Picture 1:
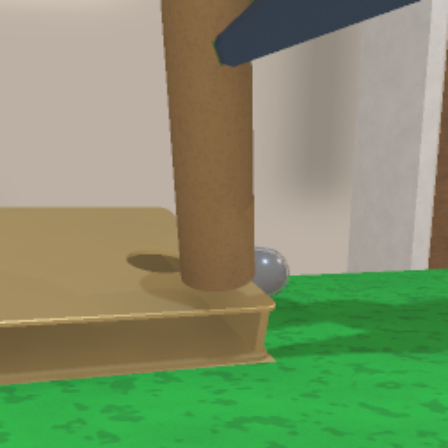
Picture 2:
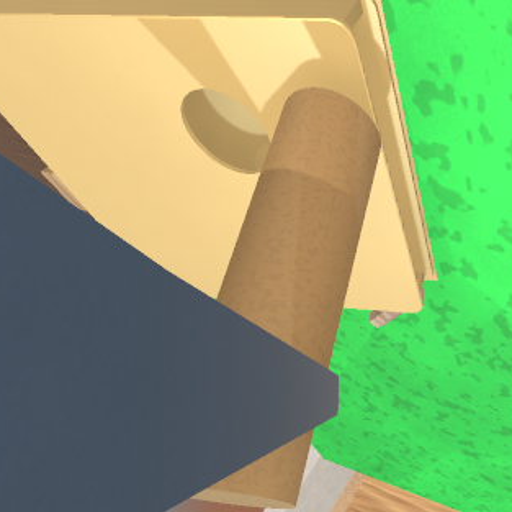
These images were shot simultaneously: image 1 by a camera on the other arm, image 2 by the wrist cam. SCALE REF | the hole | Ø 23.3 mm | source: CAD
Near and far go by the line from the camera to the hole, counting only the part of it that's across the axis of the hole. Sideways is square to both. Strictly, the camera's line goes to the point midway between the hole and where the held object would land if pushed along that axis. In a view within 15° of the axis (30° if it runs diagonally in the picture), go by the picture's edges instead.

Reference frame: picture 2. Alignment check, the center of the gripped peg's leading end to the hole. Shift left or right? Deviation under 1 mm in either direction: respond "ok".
Left
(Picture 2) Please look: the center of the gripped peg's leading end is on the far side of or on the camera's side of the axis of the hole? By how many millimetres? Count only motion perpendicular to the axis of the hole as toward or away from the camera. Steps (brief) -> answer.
Picture 2: leading end at (333, 132), hole at (227, 134)
Picture 1: leading end at (217, 274), hole at (158, 260)
Let g be the gap along the axis, d the offset away from picture 2's camera, and s the offset to the right in picture 2
s ≈ 18.3 mm
In picture 2 it looks -17.1 mm out along the axis: 0.7 g + 0.71 d - 0.06 s = -17.1
In picture 1 it looks 18.9 mm across the axis (right is positive): -0.88 d - 0.47 s = 18.9
Solving: g = 8.8 mm, d = -31.3 mm
Final answer: Camera's side, 31.3 mm
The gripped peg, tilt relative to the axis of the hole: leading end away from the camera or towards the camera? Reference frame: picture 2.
Towards
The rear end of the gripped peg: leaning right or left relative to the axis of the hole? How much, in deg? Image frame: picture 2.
Right, 10°
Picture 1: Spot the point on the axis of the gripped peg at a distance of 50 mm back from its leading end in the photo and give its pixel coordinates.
(210, 112)
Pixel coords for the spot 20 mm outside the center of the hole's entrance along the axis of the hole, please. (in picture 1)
(163, 206)
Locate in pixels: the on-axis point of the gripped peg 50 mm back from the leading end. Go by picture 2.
(282, 308)
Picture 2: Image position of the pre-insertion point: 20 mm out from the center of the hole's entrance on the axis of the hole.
(193, 178)
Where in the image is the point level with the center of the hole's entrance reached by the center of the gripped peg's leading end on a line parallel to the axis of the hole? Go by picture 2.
(344, 113)
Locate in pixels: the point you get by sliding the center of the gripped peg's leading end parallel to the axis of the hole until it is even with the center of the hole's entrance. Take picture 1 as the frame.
(214, 299)
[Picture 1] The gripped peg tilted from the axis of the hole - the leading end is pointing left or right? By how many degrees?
Right, 10°
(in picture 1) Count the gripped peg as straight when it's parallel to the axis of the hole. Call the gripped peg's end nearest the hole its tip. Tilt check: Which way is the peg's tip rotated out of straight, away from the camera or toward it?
The tip is rotated 6° away from the camera.
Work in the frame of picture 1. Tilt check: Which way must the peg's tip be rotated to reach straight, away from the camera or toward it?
The tip must be rotated 6° toward the camera.
